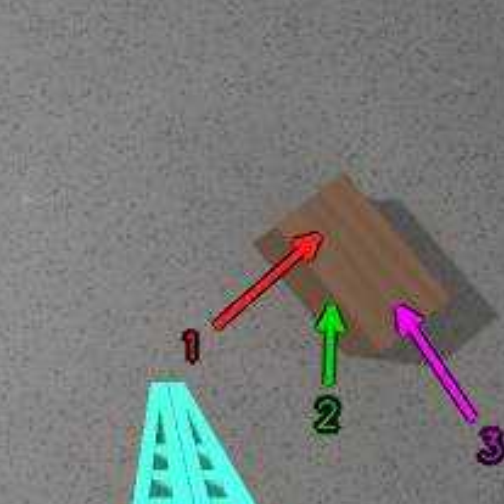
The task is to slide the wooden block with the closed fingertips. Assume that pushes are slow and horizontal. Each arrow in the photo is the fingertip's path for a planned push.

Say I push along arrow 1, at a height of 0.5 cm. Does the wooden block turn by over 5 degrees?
Yes
